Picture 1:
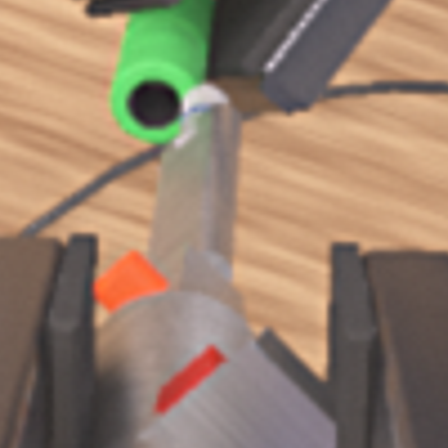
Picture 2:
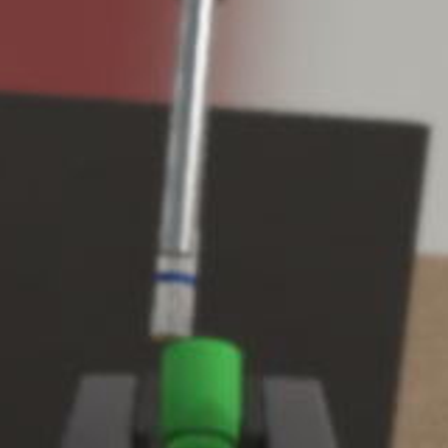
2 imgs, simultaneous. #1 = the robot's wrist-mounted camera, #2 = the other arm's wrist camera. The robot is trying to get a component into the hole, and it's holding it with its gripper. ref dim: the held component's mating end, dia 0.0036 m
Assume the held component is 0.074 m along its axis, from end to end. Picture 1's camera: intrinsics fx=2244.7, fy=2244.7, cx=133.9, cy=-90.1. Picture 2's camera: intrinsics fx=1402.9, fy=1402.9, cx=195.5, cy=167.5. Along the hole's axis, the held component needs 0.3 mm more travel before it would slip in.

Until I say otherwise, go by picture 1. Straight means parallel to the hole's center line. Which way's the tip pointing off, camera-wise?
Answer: Away from the camera.
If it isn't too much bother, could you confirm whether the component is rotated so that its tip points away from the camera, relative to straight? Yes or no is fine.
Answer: Yes
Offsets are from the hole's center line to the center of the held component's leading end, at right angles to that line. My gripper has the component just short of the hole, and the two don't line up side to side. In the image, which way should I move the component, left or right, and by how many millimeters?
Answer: Left, 4 mm
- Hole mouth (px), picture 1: (154, 104)
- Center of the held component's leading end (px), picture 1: (205, 107)
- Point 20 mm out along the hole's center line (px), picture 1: (132, 222)
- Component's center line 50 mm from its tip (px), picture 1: (173, 396)
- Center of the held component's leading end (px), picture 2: (169, 338)
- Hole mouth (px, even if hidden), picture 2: (201, 350)
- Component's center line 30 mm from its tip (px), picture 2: (195, 42)
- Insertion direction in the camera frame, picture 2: [-0.03, 0.91, -0.42]
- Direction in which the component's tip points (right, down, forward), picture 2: [-0.08, 0.94, -0.34]
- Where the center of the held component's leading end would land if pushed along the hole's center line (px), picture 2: (169, 340)
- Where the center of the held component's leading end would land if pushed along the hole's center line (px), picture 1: (205, 105)
